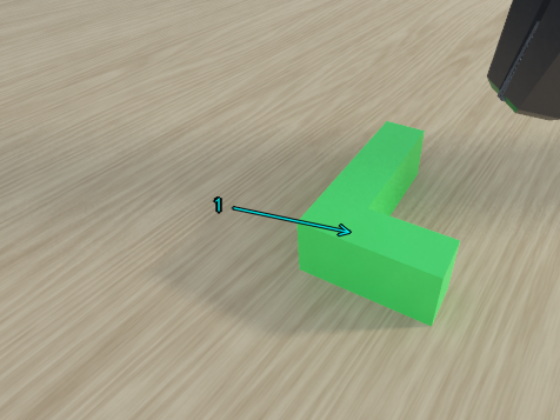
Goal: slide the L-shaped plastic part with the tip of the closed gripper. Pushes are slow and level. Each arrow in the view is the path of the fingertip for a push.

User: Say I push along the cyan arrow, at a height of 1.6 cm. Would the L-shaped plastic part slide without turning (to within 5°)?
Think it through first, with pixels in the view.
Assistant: The push goes from (233, 208) to (349, 232).
In the view, it goes mostly right.
The center of mass is at (375, 212). Projected to the push's height, it's at (376, 204).
The push's line passes below the center of mass.
Pushing right, below the center of mass, turns it counterclockwise.
Answer: No
